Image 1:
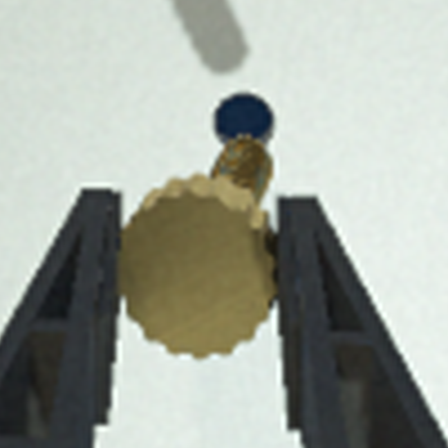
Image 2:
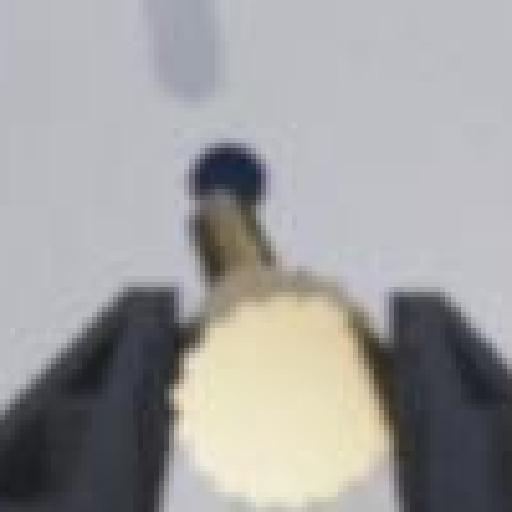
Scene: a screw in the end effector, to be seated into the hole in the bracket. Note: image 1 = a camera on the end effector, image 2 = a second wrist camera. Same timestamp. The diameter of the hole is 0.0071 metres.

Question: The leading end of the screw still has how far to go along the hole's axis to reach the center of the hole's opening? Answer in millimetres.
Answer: 13.6 mm
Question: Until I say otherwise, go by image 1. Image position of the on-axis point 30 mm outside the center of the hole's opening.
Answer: [251, 235]
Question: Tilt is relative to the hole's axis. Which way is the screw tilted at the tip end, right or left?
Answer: Right
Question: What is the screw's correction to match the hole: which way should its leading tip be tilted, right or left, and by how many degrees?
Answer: Left, 9 degrees
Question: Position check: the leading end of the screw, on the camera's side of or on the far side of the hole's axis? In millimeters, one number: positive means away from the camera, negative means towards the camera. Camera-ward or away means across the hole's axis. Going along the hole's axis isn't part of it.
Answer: -0.6
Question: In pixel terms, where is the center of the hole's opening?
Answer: [244, 123]
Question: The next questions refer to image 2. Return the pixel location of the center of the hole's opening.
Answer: [228, 182]
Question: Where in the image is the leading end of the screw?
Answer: [223, 225]
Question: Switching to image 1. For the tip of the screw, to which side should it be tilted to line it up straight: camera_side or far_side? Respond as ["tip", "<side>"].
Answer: ["tip", "camera_side"]
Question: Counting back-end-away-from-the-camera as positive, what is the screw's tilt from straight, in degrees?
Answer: -6 degrees
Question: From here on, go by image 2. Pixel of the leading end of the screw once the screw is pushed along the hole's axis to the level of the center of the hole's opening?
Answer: [228, 189]
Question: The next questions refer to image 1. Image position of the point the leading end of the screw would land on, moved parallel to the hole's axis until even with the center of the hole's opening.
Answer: [243, 118]
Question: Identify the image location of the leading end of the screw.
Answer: [246, 164]
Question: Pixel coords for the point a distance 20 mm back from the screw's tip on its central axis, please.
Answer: [218, 223]
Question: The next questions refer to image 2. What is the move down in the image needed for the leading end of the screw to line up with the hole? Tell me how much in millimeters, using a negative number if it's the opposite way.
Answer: -0.6
